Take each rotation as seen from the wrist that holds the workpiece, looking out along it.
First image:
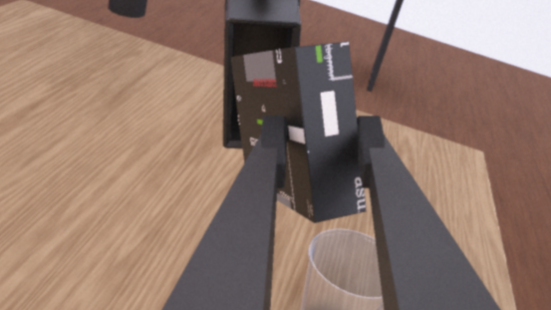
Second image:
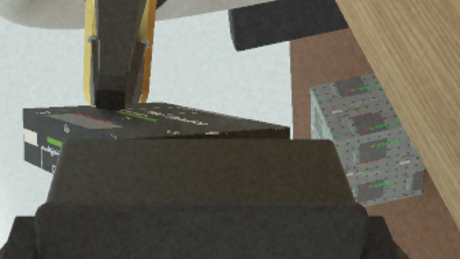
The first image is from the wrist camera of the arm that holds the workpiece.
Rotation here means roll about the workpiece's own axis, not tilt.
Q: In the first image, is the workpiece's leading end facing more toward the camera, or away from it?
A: away
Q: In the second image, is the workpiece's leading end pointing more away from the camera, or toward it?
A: toward
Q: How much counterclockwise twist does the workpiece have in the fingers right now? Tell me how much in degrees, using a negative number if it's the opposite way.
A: 7
